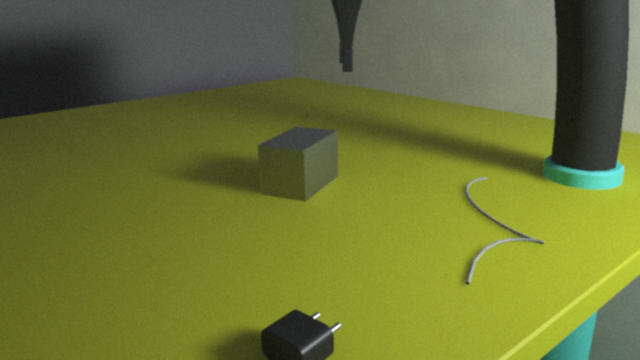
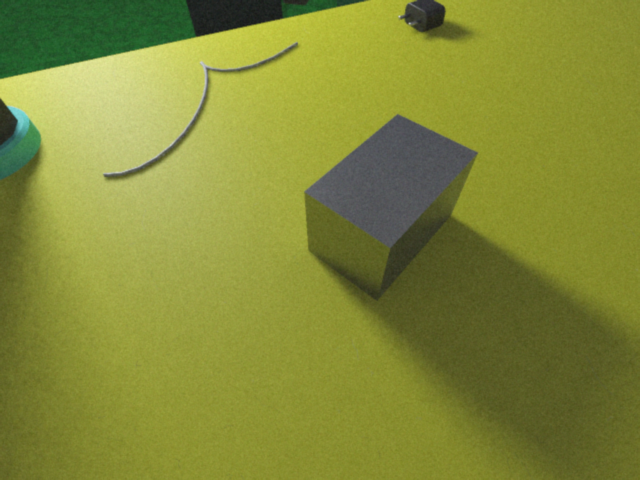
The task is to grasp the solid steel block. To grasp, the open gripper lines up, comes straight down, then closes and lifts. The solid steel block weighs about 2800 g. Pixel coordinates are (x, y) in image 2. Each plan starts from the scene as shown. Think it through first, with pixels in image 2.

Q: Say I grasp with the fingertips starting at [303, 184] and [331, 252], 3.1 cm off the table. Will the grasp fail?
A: Way in: clear.
The fingers overlap it by 3.1 cm from their tips.
They meet a corner or a slope.
That's too steep for friction to hold.
Answer: Yes.

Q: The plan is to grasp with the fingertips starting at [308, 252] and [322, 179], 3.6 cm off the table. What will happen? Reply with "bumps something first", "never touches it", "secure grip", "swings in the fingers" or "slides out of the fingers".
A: Way in: clear.
The fingers overlap it by 2.7 cm from their tips.
They meet a corner or a slope.
That's too steep for friction to hold.
Answer: slides out of the fingers
